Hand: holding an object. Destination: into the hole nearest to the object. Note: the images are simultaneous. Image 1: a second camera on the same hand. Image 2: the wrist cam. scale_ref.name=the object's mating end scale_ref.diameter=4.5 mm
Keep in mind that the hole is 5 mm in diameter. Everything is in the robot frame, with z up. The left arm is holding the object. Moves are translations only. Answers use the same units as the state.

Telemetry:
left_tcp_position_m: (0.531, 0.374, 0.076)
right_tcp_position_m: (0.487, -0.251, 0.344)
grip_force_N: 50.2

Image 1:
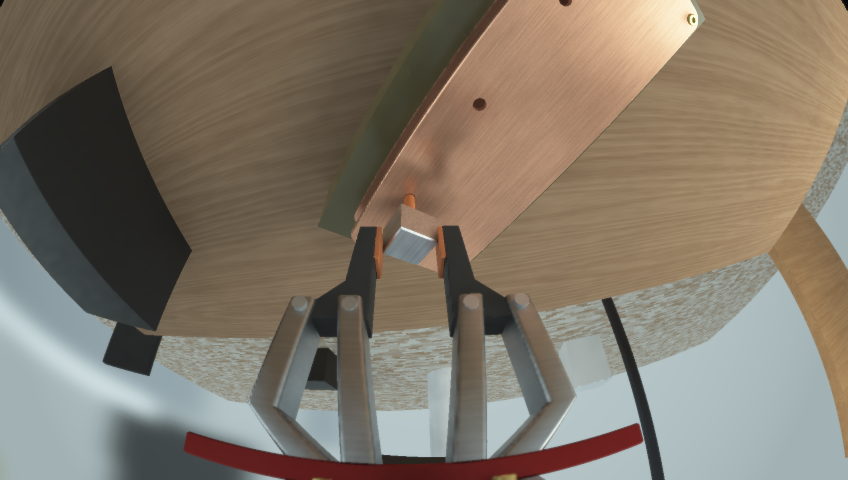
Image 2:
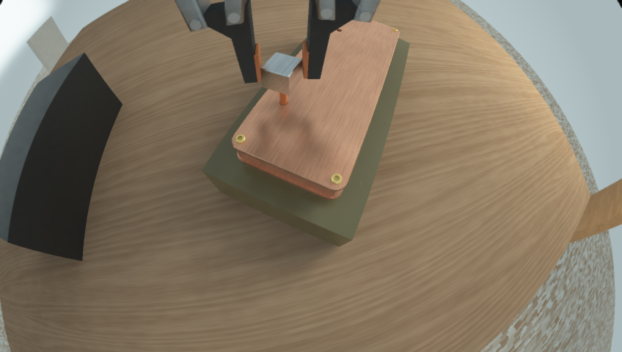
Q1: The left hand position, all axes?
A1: (0.531, 0.374, 0.076)
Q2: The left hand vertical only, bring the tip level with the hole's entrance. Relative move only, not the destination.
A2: (0.000, 0.000, 0.000)
